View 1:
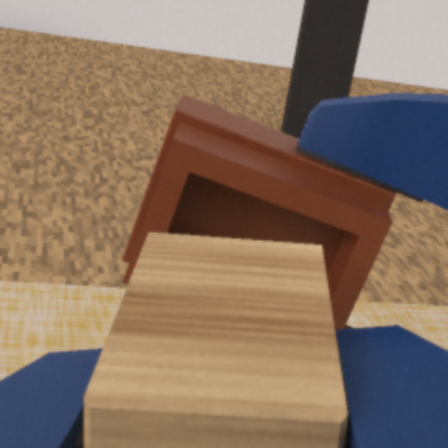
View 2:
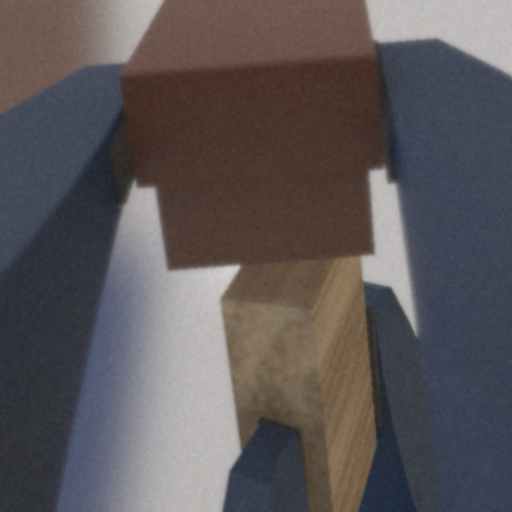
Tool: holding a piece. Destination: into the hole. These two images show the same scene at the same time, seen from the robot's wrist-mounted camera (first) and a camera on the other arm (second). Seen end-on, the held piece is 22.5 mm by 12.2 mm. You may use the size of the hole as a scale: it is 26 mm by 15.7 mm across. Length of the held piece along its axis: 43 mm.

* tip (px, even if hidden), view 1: (232, 280)
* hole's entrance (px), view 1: (256, 252)
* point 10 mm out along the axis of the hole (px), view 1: (254, 278)
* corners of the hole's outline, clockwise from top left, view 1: (189, 171), (359, 235), (318, 328), (153, 269)
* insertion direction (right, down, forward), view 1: [-0.03, -0.36, 0.93]
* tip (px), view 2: (293, 247)
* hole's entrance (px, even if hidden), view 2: (277, 185)
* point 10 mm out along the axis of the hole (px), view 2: (285, 253)
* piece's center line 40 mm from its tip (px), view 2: (318, 483)
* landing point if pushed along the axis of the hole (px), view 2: (285, 174)
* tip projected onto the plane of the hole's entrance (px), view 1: (236, 251)
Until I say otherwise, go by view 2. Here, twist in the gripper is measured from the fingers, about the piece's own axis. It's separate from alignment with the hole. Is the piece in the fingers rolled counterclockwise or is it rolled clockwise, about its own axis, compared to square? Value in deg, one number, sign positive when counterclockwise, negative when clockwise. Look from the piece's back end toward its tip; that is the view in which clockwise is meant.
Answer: -9.4
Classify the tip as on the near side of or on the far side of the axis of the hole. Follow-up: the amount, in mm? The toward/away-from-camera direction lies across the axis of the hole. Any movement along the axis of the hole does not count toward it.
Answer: far side, 2.6 mm
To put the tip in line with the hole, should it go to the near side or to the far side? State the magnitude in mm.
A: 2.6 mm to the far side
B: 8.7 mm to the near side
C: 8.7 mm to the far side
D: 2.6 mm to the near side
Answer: D
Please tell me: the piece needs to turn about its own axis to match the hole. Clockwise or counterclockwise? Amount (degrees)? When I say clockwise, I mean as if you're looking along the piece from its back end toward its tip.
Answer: clockwise, 16.7°
